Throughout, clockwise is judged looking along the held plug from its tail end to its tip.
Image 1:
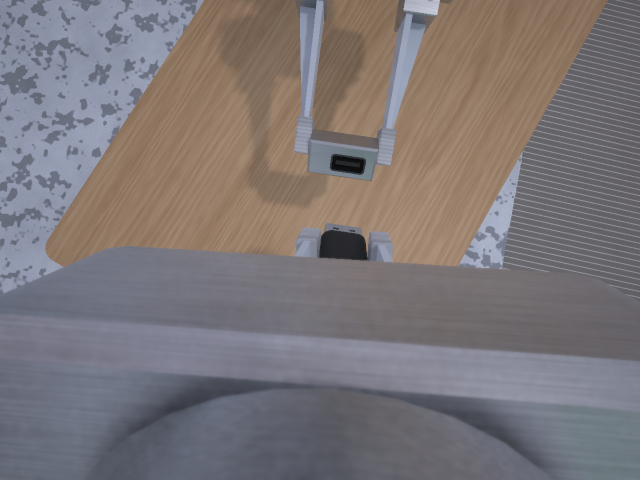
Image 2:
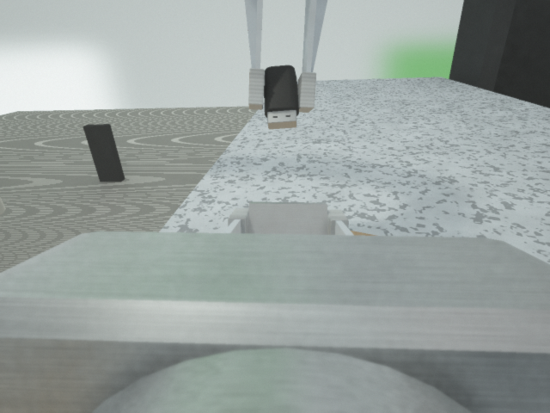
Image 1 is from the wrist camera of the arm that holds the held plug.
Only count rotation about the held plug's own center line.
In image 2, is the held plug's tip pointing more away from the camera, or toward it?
Toward
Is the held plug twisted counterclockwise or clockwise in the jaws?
Clockwise
